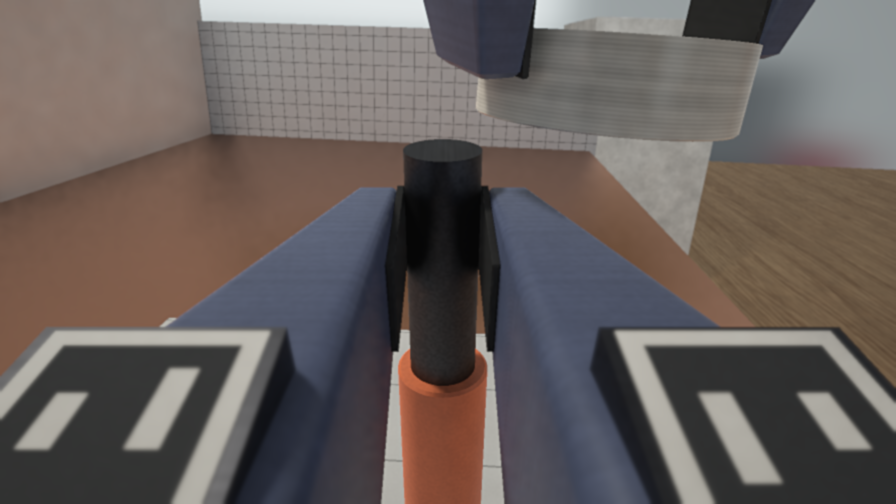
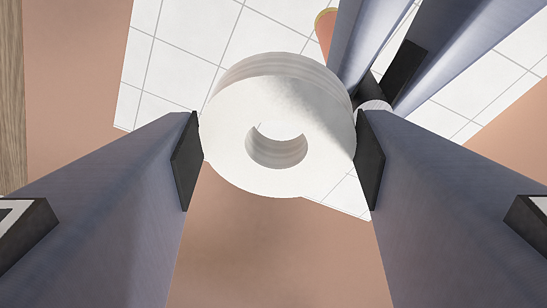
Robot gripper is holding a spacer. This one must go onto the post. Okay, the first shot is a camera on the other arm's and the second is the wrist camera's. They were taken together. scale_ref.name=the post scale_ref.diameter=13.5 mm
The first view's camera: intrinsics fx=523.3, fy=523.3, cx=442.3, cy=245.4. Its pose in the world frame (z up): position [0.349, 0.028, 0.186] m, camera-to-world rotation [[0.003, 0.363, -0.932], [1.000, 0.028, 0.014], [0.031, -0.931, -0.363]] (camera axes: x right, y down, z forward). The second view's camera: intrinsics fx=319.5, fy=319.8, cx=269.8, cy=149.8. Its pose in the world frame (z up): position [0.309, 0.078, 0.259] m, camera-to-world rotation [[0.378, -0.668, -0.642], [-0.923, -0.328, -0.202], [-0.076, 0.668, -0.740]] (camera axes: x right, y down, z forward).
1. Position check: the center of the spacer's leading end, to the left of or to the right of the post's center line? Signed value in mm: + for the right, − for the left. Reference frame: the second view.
-29.4
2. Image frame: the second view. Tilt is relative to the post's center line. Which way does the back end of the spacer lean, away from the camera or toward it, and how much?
Away from the camera, 2 degrees.
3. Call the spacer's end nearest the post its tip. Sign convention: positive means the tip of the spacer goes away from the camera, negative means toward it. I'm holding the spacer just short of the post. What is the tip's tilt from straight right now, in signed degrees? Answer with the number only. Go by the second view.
-2
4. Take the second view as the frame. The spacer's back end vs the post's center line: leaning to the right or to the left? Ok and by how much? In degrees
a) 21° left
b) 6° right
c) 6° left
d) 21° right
c
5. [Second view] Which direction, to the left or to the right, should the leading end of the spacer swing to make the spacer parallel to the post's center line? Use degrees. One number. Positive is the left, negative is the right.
6
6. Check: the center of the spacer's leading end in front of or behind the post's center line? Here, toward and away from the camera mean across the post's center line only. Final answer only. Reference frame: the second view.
in front
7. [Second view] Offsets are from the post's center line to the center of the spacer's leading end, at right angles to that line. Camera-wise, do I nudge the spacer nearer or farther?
farther
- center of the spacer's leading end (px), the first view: [599, 118]
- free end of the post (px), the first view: [442, 149]
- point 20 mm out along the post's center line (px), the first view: [442, 21]
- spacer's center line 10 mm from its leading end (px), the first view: [609, 61]
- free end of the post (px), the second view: [372, 117]
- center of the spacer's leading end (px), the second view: [280, 118]
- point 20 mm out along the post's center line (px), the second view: [389, 154]
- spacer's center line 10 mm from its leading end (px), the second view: [277, 137]
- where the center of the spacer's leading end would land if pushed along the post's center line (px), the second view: [279, 114]
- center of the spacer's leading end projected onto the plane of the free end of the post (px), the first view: [597, 133]
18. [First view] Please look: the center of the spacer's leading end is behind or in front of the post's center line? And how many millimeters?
15.3 mm behind
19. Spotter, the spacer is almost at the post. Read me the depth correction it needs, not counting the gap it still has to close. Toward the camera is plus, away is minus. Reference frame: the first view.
+15.3 mm
